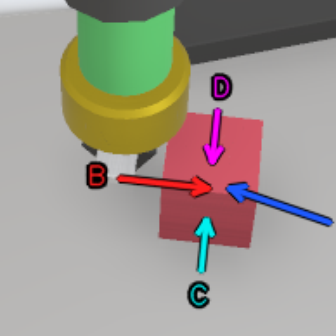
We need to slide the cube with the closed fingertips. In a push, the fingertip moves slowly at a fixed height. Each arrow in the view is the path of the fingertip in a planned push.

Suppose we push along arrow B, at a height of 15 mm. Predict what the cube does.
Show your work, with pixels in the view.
The push goes from (120, 178) to (207, 188).
In the view, it goes mostly right.
The center of mass is at (210, 179). Projected to the push's height, it's at (209, 189).
The push's line passes through the center of mass.
Pushing right, through the center of mass, slides it with almost no turn.
Answer: It slides along with almost no turn.
